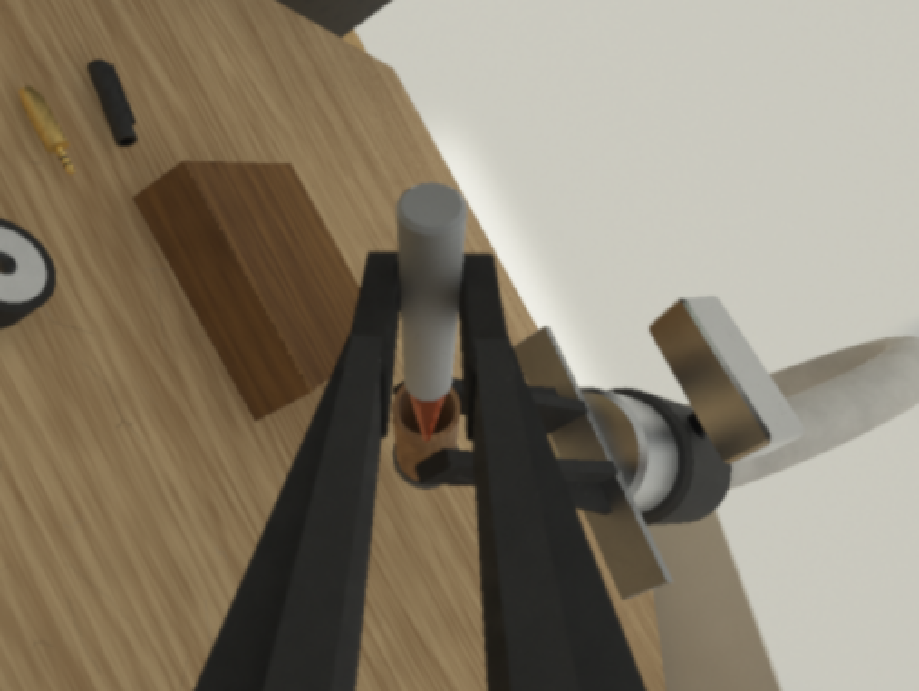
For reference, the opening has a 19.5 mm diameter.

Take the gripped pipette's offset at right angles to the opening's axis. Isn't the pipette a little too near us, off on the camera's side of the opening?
Yes
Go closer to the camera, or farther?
Farther.
